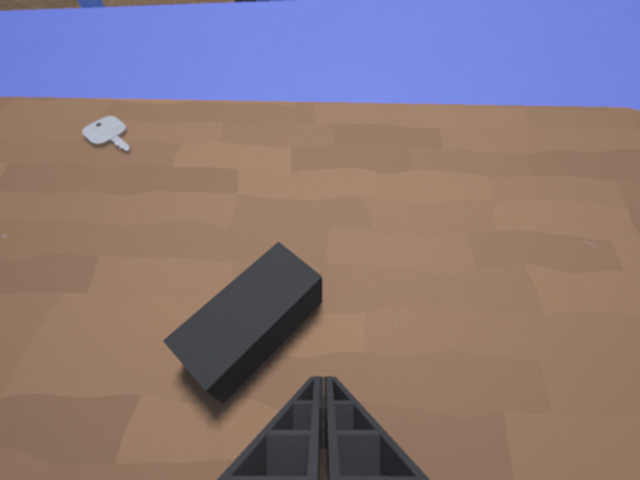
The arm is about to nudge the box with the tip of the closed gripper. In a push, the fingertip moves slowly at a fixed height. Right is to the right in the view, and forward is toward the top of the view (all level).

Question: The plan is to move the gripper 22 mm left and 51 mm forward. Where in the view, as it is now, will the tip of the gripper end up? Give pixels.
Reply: [278, 281]

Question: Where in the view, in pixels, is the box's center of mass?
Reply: [252, 319]

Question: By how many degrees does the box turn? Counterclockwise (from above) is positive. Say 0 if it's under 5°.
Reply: 34

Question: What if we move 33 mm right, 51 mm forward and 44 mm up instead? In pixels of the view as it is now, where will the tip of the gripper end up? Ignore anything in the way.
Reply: [406, 230]
